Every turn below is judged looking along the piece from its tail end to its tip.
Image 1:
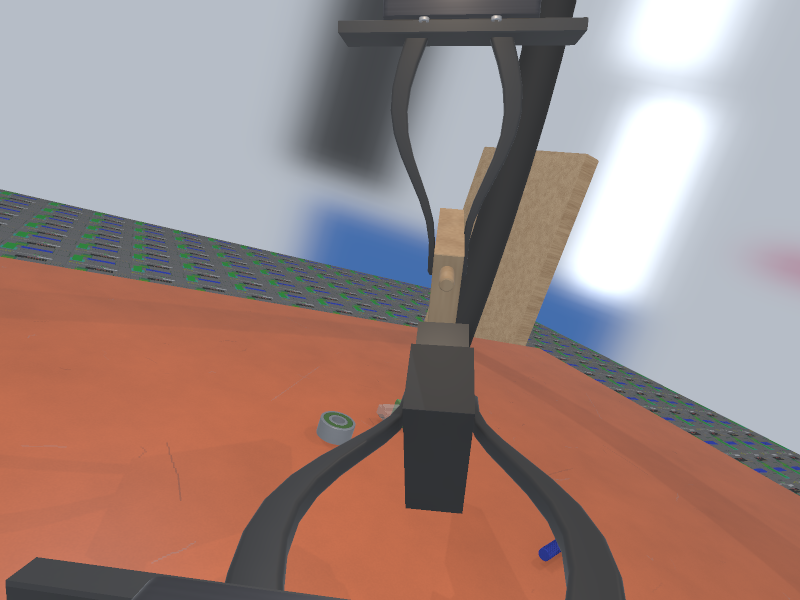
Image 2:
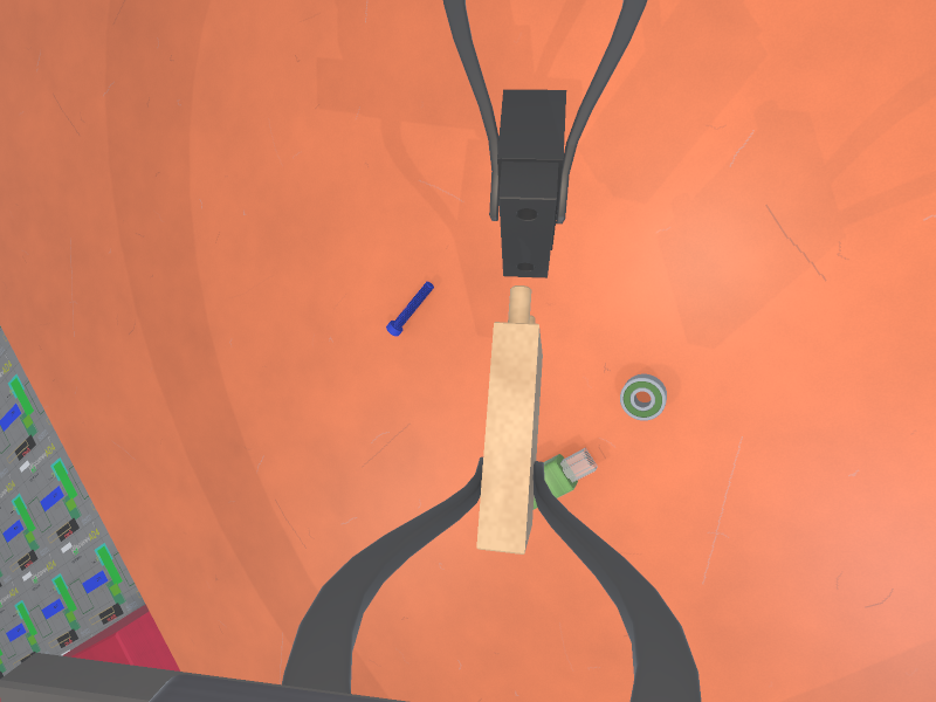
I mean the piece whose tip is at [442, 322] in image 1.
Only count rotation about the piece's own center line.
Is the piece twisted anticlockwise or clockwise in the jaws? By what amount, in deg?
3 deg anticlockwise
